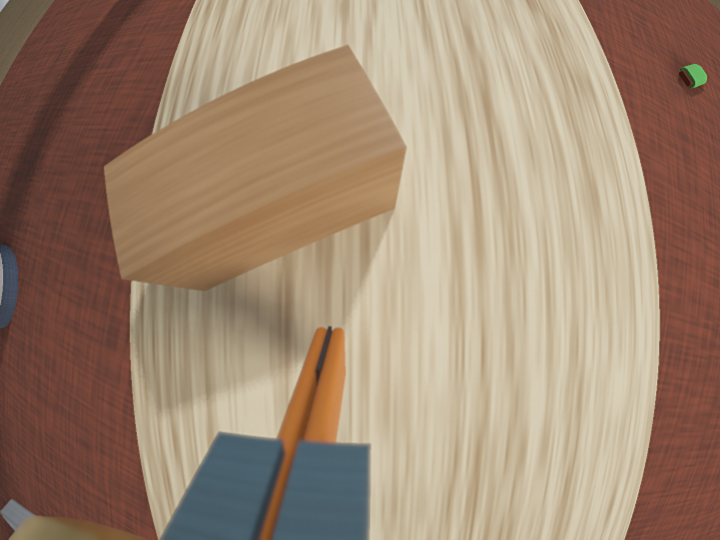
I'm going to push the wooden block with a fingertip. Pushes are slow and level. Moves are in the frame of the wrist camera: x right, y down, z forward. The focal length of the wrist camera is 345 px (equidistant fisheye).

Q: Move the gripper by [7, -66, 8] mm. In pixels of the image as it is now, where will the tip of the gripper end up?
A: [349, 192]

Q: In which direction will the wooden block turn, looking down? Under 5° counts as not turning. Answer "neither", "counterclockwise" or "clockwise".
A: counterclockwise
